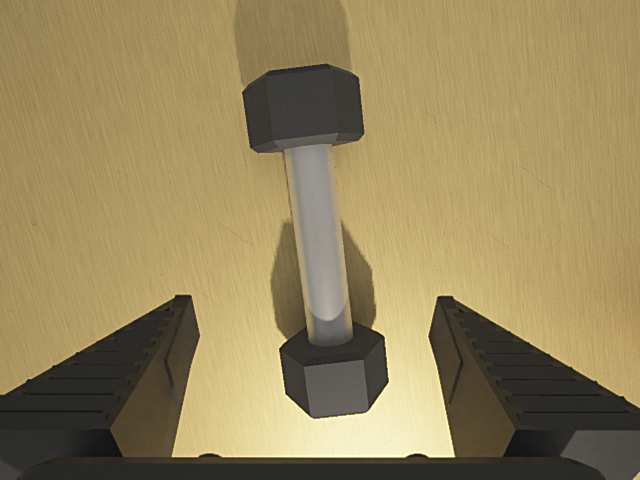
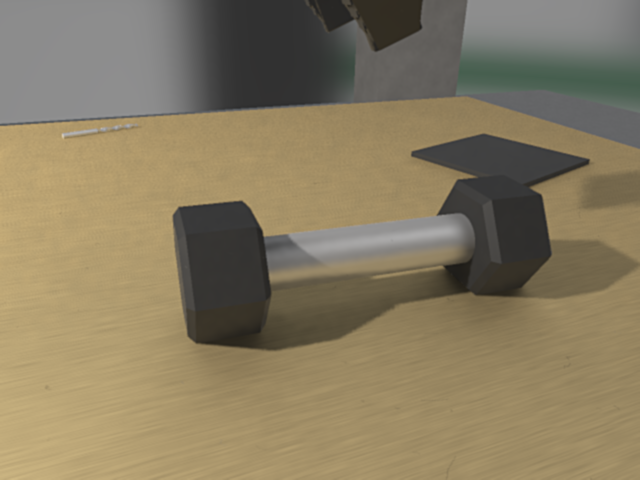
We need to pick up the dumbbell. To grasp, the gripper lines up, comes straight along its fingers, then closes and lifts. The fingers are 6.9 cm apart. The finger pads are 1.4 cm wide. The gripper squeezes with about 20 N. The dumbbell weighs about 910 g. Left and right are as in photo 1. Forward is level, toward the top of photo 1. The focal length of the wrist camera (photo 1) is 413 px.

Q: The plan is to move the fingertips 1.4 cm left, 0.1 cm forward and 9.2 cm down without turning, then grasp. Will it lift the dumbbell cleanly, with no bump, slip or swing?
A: Yes.
